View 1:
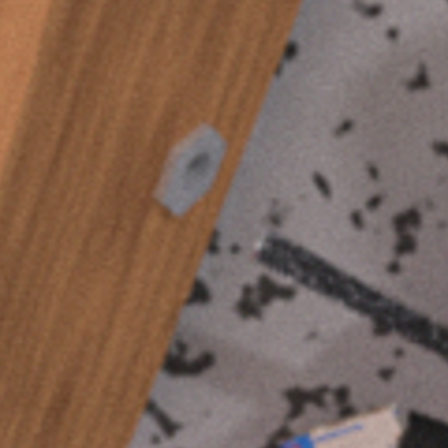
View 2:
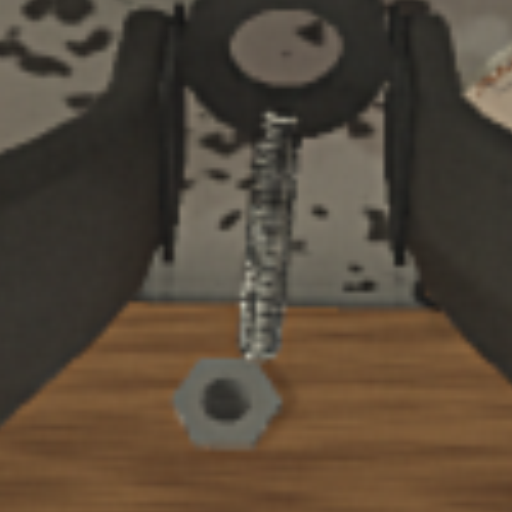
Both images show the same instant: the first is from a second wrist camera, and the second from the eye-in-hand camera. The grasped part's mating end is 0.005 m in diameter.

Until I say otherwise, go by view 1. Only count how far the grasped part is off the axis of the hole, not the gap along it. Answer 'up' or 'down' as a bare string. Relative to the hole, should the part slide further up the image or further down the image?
up

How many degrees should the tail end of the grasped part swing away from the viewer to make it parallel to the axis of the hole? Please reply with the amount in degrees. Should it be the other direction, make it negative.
-9.1
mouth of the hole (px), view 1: (196, 172)
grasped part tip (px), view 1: (260, 243)
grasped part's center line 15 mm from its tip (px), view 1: (367, 301)
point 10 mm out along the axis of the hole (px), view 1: (260, 210)
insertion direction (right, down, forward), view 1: [-0.85, -0.48, 0.22]
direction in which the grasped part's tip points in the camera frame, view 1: [-0.88, -0.47, 0.06]
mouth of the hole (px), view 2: (226, 399)
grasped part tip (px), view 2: (258, 346)
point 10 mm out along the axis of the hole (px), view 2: (227, 348)
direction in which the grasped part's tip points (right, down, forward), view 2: [-0.08, 0.87, 0.50]
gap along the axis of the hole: 12.1 mm
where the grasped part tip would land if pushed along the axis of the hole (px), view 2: (255, 409)
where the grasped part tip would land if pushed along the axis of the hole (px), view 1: (182, 197)

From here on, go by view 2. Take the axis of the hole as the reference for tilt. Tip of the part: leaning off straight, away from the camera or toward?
Toward

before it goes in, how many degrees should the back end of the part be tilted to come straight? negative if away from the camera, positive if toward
+9.1°
